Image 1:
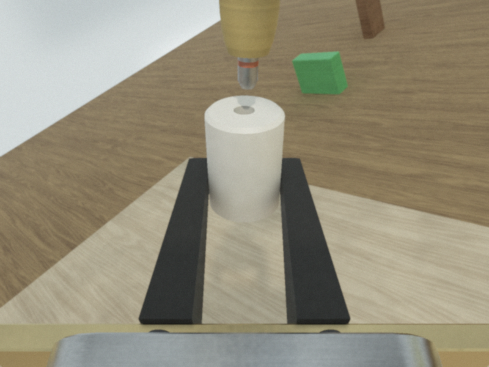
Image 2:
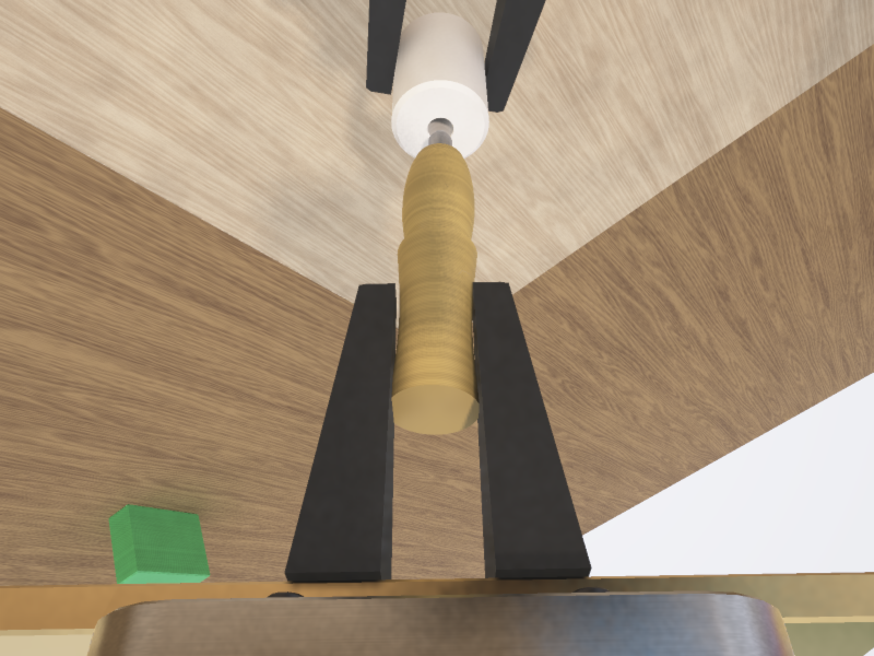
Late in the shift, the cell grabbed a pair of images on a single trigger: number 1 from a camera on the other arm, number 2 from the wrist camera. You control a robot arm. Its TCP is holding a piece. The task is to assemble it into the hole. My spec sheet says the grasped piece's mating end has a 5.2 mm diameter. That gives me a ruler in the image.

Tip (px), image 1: (247, 87)
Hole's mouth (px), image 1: (244, 109)
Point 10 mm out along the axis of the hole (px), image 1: (244, 75)
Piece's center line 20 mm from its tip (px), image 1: (249, 5)
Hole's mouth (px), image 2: (440, 129)
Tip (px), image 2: (440, 136)
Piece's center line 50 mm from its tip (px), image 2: (435, 312)
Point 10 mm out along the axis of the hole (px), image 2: (440, 155)
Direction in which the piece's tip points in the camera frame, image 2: [0.02, -0.79, 0.62]
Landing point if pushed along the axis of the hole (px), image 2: (440, 114)
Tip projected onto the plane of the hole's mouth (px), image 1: (247, 116)
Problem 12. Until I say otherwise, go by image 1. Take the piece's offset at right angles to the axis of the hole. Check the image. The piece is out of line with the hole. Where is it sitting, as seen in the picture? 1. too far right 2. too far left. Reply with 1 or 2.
1
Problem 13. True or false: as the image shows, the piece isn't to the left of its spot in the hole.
True
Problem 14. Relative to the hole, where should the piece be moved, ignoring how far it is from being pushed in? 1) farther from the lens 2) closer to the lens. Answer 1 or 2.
1
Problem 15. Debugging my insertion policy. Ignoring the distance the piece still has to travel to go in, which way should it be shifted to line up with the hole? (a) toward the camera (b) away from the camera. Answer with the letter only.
b
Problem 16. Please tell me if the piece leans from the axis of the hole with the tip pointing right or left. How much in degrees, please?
Left, 1°
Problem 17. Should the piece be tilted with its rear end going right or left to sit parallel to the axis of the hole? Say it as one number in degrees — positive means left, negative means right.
+1
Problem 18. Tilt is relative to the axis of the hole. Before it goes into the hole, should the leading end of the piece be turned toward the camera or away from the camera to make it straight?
away
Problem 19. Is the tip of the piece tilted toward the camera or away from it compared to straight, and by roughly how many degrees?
Toward the camera, 2°
